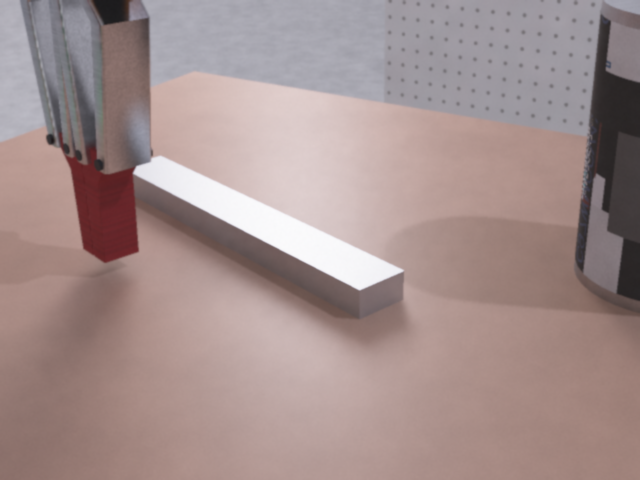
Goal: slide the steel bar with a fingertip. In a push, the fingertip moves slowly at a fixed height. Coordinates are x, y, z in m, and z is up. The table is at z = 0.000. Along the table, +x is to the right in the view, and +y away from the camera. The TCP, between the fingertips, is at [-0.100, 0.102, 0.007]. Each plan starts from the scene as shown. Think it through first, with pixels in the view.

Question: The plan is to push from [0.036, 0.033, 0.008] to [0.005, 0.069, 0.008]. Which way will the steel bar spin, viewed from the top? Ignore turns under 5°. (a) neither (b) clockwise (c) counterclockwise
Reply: Center of mass: [245, 225]
Path: [455, 327] to [364, 281]
The line of the push goes through the center of mass.
That leaves almost no lever to turn it.
Answer: a

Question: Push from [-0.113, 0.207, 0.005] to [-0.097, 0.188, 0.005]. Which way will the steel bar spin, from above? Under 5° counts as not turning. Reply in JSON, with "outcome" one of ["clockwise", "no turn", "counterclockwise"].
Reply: Center of mass: [245, 225]
Path: [125, 166] to [150, 178]
The line of the push goes through the center of mass.
That leaves almost no lever to turn it.
Answer: {"outcome": "no turn"}

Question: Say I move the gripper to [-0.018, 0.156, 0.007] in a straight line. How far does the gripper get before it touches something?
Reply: Path of the gripper's tip: [111, 250] to [307, 197]
Height above the table: 0.007 m to 0.007 m
After 0.039 m, a finger hits the steel bar at [219, 217].
Answer: About 0.039 m

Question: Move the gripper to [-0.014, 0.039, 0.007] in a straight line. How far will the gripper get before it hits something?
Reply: Path of the gripper's tip: [111, 250] to [313, 322]
Height above the table: 0.007 m to 0.007 m
Nothing is in the way.
Answer: All the way
